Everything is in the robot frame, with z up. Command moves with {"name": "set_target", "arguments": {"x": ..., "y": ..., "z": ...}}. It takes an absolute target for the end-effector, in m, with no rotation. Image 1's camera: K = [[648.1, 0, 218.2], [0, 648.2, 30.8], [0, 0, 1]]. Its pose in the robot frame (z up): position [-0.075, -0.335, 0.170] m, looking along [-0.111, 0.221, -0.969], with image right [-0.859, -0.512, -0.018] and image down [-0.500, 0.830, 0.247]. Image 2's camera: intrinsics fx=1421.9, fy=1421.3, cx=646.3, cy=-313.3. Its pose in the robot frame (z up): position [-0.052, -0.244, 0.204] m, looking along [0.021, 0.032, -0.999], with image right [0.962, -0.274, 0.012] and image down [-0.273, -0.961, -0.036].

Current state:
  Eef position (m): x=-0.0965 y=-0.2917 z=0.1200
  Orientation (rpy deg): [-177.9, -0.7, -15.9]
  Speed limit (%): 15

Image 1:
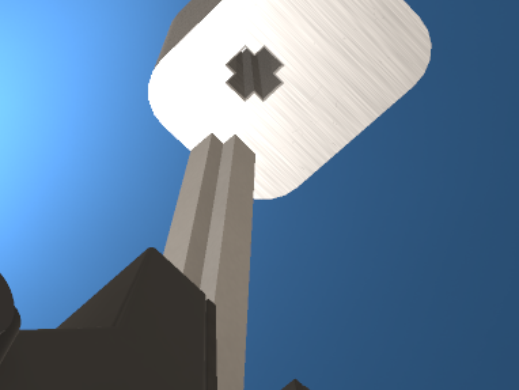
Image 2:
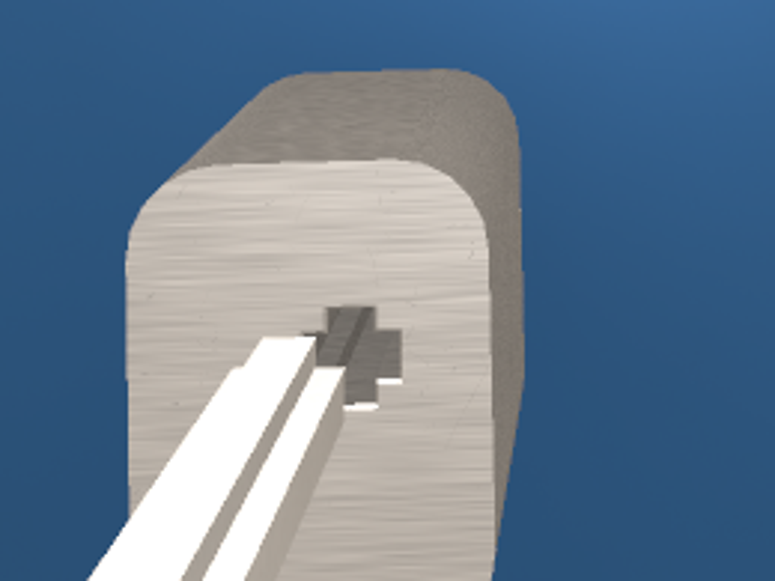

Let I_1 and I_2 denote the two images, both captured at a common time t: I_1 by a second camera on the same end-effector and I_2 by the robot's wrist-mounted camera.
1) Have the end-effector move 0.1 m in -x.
{"name": "set_target", "arguments": {"x": -0.1965, "y": -0.2917, "z": 0.1200}}

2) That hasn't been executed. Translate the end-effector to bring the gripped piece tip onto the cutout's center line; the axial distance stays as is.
{"name": "set_target", "arguments": {"x": -0.0987, "y": -0.3001, "z": 0.1200}}
